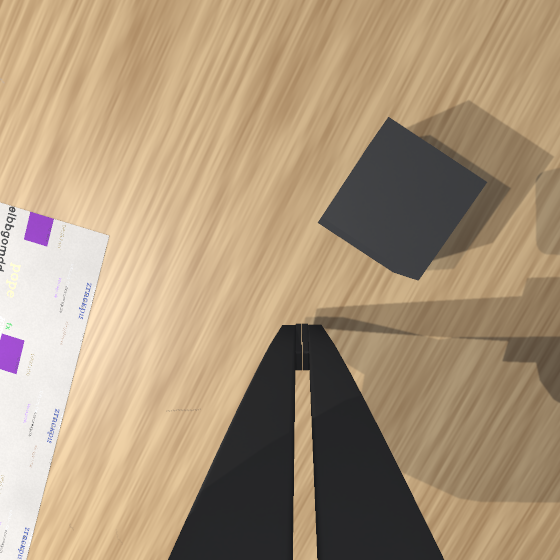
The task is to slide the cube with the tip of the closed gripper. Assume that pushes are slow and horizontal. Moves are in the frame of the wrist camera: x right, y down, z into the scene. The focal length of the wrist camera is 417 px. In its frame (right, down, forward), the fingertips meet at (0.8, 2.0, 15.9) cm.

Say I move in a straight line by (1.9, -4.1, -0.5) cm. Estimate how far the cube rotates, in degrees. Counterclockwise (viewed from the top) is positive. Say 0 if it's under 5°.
-8

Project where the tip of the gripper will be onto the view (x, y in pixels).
(353, 222)

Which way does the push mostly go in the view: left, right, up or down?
up

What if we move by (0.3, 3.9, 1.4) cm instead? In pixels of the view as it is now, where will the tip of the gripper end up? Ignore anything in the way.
(307, 421)

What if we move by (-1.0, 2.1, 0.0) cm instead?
(276, 386)
